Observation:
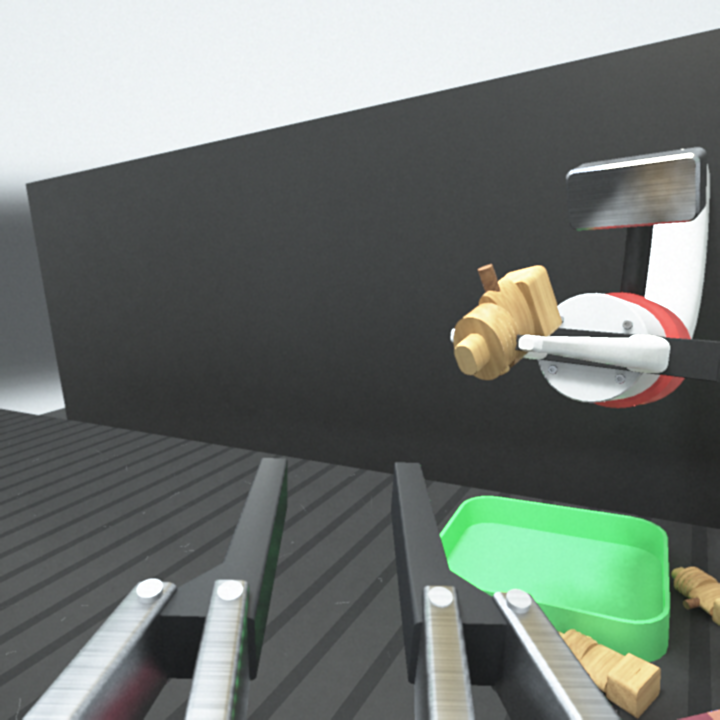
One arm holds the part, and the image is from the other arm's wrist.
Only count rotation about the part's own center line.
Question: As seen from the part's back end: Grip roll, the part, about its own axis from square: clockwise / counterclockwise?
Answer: Clockwise
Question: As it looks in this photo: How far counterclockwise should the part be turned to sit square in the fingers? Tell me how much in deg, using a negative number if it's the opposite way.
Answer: -15
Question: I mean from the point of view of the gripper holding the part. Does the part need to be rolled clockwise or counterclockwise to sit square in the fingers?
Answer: Counterclockwise
